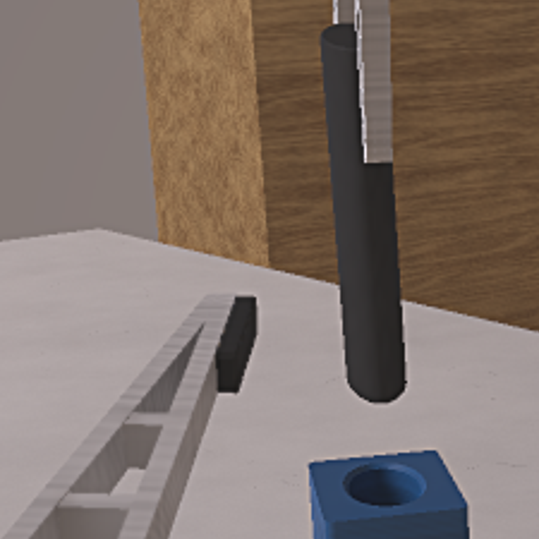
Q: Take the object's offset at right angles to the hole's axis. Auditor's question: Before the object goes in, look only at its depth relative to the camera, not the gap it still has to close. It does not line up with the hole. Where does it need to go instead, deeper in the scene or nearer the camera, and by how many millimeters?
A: Nearer the camera, 6.9 mm

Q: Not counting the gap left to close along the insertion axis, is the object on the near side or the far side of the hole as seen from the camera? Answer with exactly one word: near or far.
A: far

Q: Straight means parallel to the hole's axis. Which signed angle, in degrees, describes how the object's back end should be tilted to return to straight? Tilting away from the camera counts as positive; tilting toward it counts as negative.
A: +10°
